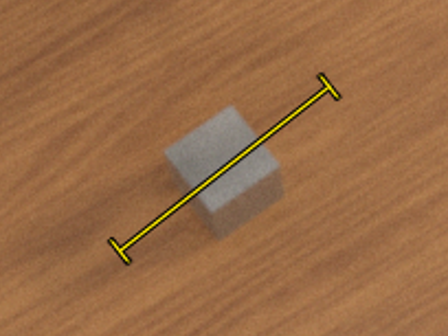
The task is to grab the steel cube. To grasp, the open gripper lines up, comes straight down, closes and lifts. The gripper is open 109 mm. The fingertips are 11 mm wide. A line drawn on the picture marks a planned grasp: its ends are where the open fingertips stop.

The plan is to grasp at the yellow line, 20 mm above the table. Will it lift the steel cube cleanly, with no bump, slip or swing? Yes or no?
Yes
